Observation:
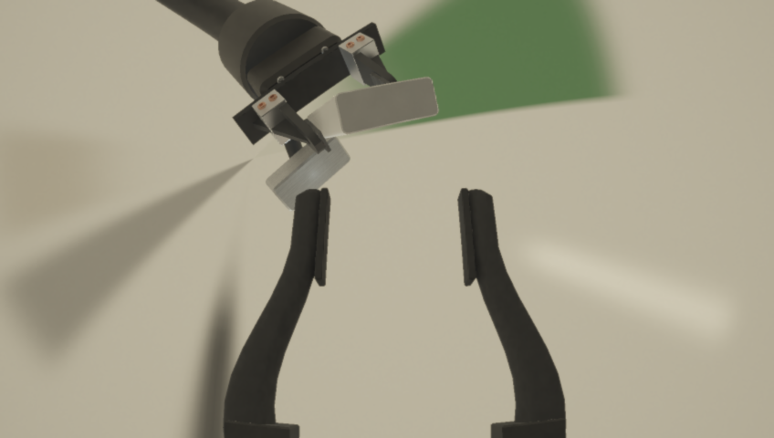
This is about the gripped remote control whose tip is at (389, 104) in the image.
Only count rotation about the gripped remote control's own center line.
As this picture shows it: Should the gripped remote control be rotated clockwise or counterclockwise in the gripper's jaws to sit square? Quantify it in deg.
23° counterclockwise
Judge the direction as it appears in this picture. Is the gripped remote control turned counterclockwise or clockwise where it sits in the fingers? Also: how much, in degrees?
23° clockwise
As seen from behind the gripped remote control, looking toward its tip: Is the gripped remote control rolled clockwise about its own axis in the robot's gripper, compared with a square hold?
No
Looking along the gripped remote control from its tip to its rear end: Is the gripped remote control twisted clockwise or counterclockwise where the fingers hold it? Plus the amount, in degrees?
23° clockwise
